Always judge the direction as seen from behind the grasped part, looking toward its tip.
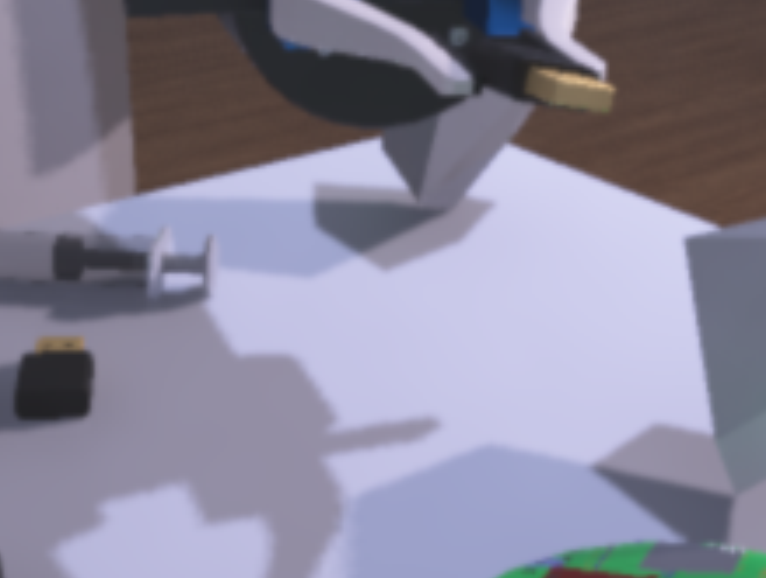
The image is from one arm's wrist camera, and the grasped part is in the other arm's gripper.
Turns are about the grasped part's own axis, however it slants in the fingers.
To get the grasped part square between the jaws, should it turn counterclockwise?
No
